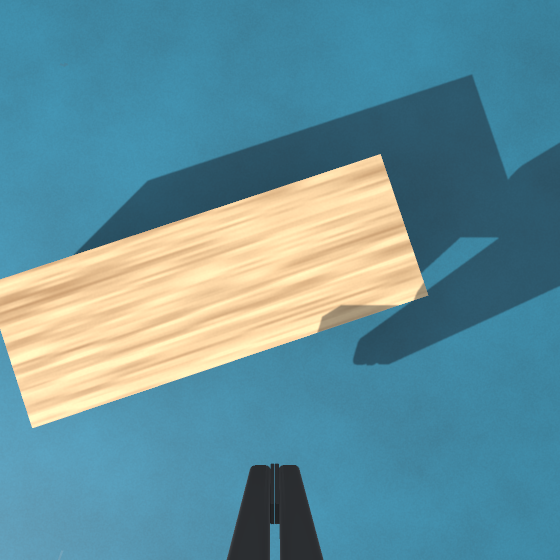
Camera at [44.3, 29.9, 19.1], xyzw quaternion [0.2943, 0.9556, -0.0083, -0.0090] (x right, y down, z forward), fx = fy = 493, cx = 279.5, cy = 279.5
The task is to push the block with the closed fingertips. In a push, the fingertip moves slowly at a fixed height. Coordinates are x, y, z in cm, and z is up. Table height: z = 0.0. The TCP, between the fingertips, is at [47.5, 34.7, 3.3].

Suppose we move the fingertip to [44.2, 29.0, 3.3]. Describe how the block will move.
It slides, and turns counterclockwise by about 25° (seen from above).

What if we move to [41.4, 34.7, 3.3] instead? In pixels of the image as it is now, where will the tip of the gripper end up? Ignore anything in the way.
[433, 363]

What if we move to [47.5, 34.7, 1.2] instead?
[274, 450]
